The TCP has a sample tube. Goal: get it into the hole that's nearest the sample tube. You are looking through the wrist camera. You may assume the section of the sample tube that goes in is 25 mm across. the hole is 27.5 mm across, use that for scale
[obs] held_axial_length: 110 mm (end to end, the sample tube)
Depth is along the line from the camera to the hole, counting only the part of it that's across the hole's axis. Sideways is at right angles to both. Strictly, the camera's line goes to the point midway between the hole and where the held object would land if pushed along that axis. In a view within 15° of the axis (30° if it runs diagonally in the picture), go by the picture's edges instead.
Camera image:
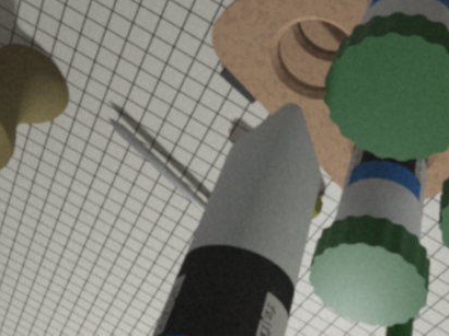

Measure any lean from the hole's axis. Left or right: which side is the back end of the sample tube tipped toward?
Right
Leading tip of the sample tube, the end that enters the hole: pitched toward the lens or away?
Toward the lens
